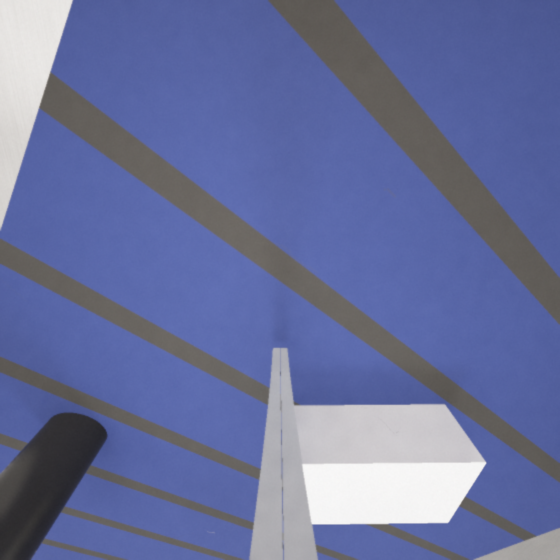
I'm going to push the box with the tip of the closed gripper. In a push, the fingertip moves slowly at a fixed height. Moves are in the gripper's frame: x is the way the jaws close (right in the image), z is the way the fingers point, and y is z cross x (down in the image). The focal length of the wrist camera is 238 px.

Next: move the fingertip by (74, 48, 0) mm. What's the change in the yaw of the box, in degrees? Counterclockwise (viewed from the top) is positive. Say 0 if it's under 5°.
-14

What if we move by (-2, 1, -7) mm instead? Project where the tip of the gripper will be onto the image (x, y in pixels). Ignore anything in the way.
(276, 370)

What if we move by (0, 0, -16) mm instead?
(280, 387)
